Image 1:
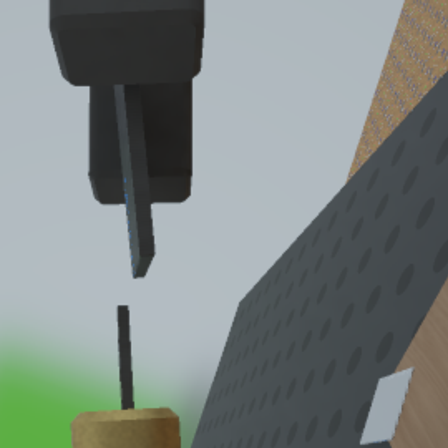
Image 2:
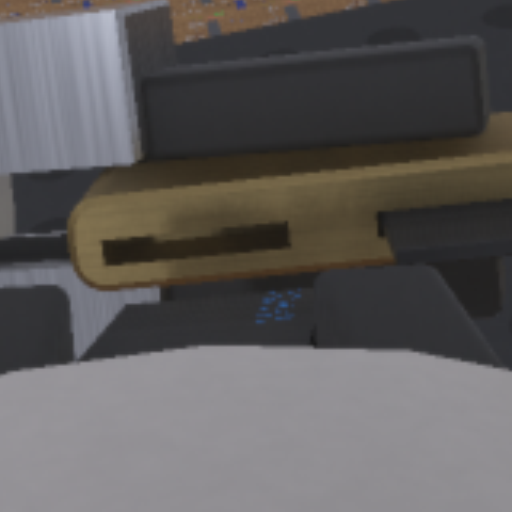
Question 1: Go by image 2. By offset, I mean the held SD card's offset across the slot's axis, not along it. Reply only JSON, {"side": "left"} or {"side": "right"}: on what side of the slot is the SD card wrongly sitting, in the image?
{"side": "right"}
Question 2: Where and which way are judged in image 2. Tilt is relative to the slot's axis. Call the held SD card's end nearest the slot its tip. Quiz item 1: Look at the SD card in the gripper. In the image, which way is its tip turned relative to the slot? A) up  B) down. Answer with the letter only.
B
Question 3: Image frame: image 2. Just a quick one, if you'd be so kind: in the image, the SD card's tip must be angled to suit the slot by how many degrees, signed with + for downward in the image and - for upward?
-2°
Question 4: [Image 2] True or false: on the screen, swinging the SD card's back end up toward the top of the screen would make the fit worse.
True
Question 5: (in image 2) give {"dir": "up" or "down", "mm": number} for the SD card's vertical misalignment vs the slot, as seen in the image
{"dir": "down", "mm": 2.4}
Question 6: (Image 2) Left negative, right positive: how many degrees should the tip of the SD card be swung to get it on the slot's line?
-5°
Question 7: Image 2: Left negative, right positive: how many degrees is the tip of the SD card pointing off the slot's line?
5°
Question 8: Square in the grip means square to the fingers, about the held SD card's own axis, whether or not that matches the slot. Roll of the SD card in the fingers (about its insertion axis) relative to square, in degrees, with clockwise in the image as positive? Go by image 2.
-4°
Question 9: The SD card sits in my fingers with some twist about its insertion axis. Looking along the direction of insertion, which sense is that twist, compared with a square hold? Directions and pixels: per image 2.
Counterclockwise
